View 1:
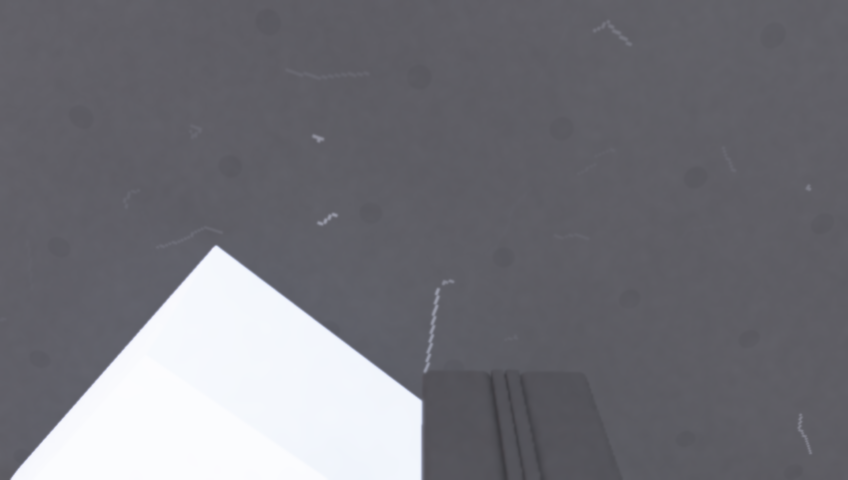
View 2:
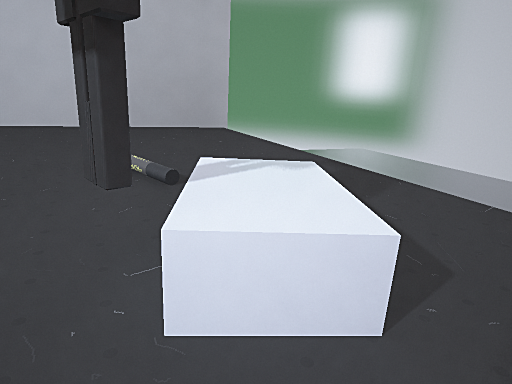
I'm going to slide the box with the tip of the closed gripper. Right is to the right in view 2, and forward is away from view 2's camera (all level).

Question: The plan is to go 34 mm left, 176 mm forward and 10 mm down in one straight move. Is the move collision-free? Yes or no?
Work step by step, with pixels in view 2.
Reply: Path of the gripper's tip: (108, 182) to (150, 145)
Height above the table: 47 mm to 36 mm
Nothing is in the way.
Answer: Yes
